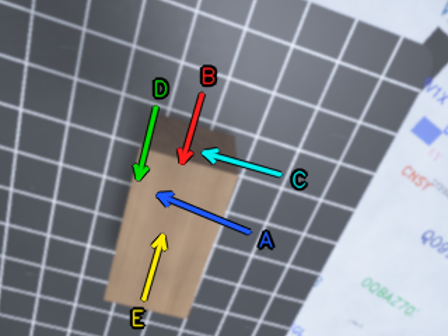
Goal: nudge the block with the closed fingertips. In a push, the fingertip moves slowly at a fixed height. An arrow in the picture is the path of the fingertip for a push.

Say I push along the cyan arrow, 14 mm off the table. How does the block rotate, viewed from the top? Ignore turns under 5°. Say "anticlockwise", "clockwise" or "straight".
anticlockwise
